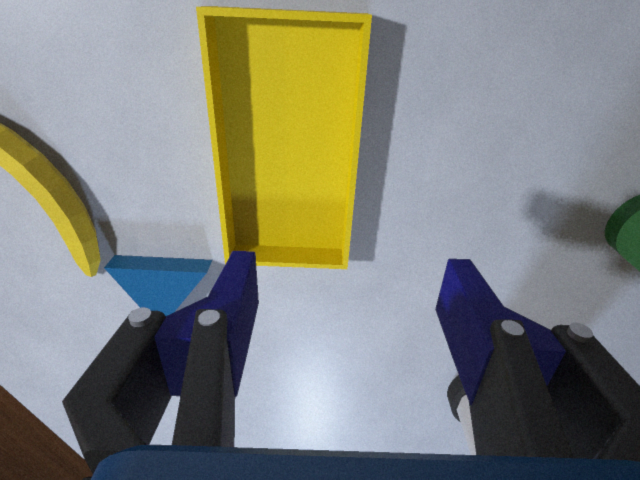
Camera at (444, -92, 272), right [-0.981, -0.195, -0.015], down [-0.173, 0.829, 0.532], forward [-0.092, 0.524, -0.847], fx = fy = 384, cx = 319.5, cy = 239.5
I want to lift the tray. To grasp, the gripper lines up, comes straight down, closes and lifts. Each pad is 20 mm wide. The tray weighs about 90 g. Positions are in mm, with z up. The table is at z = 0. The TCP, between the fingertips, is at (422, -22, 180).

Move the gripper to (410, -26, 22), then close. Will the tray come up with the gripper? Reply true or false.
true
